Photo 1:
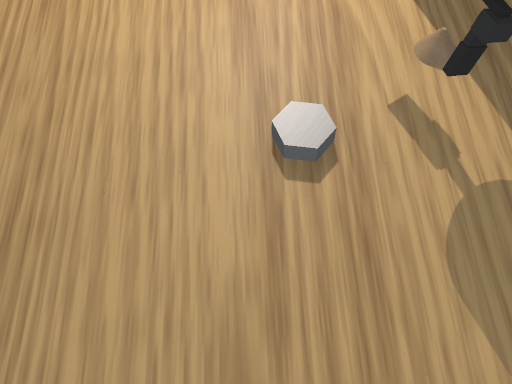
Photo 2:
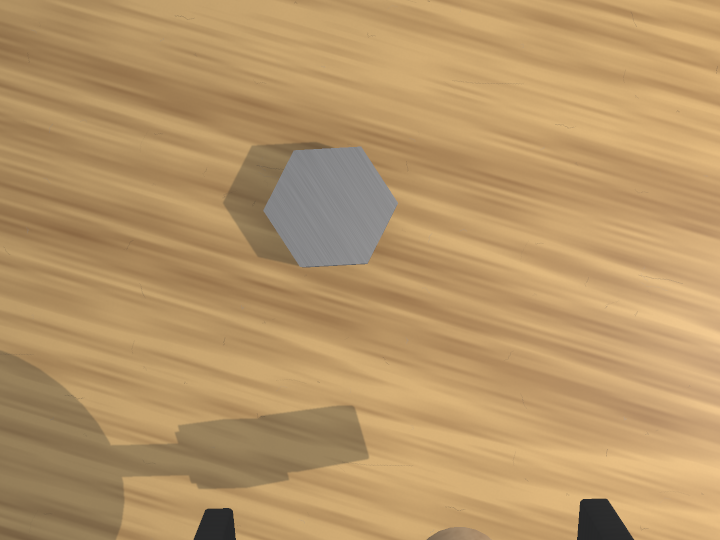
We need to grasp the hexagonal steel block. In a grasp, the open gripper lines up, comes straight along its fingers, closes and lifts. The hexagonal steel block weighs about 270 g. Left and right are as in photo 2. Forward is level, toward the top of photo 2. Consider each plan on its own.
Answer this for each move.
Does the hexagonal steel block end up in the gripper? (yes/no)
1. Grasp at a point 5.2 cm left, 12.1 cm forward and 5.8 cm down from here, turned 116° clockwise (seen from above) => no
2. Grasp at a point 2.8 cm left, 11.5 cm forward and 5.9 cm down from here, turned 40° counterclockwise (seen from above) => yes
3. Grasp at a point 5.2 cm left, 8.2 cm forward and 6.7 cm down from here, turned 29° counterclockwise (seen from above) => no
